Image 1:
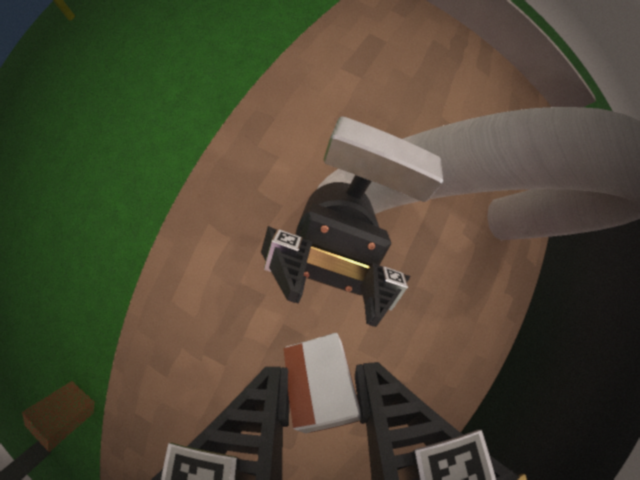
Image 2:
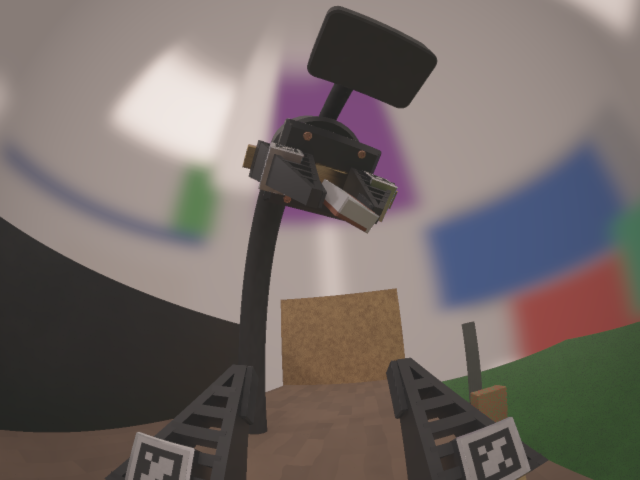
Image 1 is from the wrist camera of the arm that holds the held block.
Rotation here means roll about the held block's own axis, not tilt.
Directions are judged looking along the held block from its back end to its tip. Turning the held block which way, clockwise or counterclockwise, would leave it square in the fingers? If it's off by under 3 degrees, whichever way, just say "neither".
clockwise
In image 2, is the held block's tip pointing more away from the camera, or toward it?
toward
